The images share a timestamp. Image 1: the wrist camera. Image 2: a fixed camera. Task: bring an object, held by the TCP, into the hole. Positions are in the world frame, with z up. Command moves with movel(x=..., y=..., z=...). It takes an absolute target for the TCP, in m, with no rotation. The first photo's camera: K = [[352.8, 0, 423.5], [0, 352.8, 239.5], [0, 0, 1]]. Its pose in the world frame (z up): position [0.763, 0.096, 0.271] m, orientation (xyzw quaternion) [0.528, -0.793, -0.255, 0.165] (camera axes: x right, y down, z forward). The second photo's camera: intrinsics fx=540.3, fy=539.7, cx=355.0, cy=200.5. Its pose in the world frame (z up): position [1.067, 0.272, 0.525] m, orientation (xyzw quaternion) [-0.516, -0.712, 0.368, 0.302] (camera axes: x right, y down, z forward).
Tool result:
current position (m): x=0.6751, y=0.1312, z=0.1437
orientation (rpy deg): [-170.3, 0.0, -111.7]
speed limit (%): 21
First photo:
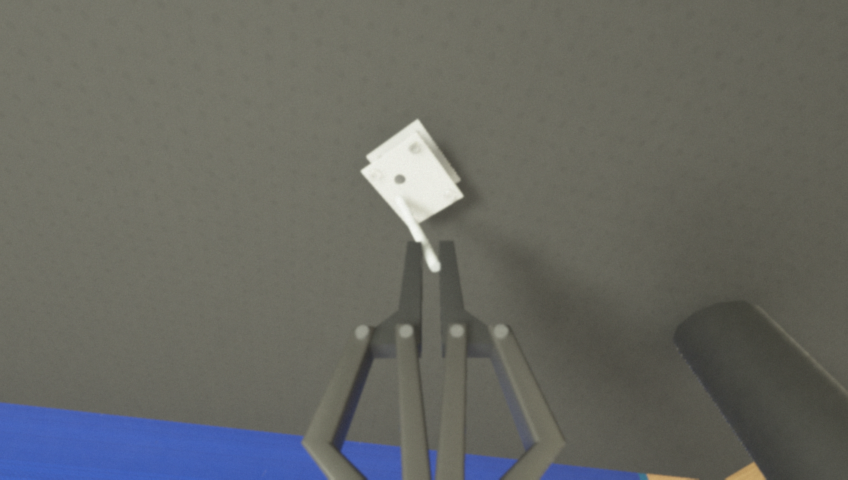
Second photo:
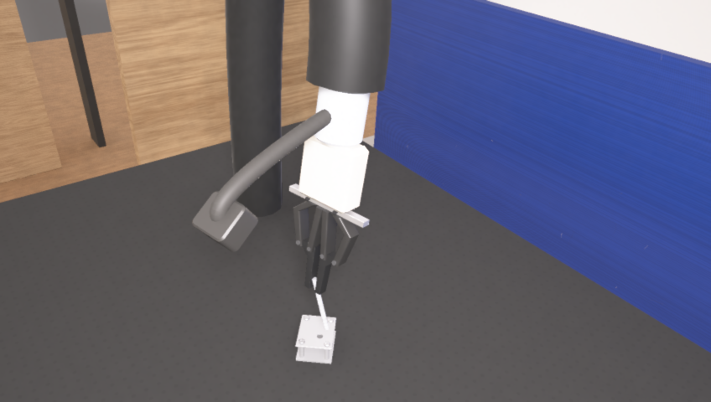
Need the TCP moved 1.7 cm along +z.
movel(x=0.6751, y=0.1312, z=0.1607)
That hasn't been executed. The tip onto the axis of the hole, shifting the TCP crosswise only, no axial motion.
movel(x=0.6845, y=0.1268, z=0.1437)
